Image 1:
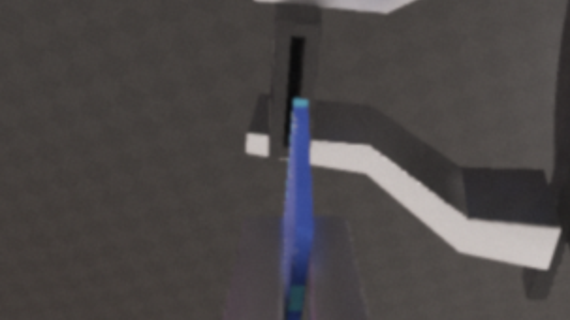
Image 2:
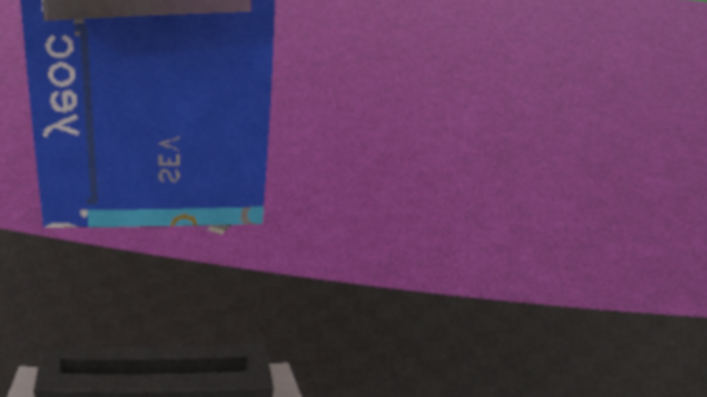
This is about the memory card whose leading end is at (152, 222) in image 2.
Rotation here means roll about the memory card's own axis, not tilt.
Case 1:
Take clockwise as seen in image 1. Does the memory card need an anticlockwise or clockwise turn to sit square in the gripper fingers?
Anticlockwise
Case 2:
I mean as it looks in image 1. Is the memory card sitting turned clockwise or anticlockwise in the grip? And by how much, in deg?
4.8 degrees clockwise
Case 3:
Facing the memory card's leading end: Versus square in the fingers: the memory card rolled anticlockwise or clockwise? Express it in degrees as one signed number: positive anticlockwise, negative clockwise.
4.8
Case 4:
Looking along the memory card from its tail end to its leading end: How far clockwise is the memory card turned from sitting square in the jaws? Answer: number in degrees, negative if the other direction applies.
4.8
